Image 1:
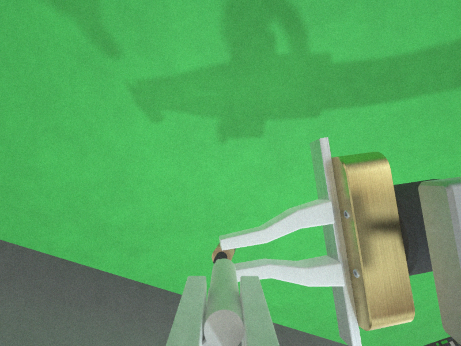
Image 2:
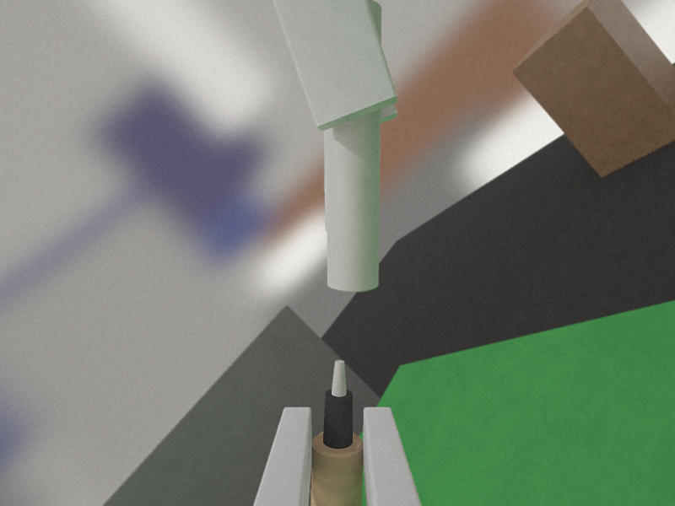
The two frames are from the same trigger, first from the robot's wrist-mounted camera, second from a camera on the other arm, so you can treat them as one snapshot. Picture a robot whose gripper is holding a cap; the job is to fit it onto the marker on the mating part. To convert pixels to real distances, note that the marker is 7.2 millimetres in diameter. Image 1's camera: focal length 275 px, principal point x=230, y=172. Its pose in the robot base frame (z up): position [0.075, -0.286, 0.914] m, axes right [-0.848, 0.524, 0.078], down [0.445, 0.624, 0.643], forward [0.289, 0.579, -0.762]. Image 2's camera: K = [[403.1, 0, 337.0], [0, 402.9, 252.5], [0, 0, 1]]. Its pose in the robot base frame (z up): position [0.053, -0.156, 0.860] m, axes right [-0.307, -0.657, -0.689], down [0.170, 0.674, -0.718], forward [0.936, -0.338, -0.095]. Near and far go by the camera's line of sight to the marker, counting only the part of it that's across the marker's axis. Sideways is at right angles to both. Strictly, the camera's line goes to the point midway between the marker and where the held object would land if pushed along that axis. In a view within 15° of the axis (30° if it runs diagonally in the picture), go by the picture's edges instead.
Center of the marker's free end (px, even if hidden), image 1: x=216, y=265
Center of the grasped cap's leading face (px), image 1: x=224, y=270
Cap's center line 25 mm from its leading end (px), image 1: x=224, y=289
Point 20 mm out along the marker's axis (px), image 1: x=210, y=277
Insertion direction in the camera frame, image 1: [0.10, 0.06, 0.99]
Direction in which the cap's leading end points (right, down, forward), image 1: [-0.02, 0.05, 1.00]
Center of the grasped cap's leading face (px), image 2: x=352, y=285
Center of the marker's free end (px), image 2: x=339, y=361
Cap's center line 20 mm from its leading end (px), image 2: x=352, y=192
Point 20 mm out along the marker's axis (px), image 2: x=341, y=277
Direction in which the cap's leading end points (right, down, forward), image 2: [0.01, 0.98, 0.18]
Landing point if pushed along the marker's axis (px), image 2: x=350, y=371
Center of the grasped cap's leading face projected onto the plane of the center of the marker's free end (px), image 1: x=228, y=260

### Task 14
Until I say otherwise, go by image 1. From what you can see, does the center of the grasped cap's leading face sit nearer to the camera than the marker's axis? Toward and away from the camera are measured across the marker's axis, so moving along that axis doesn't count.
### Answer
Yes

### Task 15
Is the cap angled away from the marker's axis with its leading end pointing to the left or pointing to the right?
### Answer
Left

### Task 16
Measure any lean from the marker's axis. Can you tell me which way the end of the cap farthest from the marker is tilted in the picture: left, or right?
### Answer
Right

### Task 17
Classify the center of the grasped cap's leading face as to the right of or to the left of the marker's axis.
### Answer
Right
